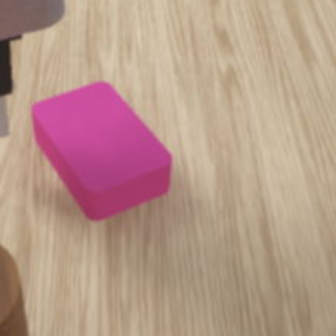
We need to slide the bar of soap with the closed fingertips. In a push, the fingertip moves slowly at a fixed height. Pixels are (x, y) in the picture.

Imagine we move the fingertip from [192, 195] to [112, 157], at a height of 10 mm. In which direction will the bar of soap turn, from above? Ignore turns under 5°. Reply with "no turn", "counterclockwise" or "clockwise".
no turn
